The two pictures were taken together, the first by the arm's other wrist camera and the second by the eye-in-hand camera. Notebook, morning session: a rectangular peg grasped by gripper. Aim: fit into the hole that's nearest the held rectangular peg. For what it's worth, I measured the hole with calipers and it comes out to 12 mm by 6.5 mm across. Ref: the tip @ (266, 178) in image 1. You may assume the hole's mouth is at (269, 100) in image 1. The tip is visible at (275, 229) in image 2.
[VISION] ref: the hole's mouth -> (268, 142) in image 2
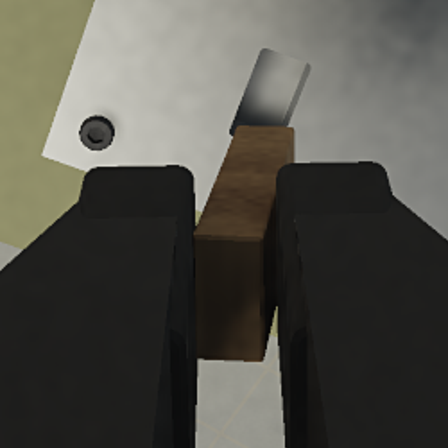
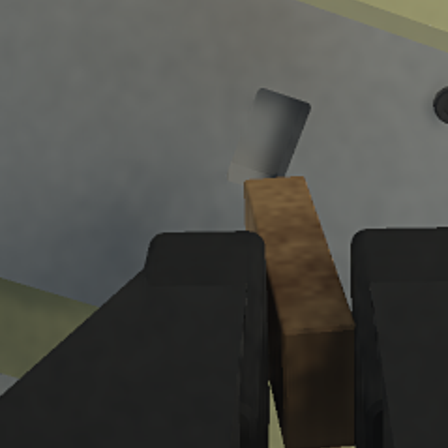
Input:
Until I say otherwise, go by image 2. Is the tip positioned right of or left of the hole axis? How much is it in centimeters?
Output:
0.0 cm
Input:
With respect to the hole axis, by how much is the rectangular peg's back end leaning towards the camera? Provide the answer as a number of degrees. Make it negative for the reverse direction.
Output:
-2.4
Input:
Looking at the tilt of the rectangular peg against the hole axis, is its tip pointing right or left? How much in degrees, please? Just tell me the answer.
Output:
left, 4.9 degrees
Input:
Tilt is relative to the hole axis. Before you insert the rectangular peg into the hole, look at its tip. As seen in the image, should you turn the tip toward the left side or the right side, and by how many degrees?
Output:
The right side, 4.9 degrees
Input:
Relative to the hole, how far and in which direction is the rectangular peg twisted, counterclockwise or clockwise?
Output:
It's twisted 21.1° counterclockwise.
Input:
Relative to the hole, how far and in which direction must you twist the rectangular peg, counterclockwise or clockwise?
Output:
Twist it 21.1° clockwise.
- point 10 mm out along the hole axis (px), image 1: (268, 128)
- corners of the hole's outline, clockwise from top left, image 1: (262, 46), (312, 65), (277, 152), (227, 134)
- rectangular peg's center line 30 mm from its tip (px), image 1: (229, 296)
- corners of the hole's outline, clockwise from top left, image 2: (259, 86), (312, 104), (277, 196), (224, 179)
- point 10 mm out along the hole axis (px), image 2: (270, 173)
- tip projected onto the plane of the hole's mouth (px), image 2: (268, 142)
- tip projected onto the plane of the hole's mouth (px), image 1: (269, 100)
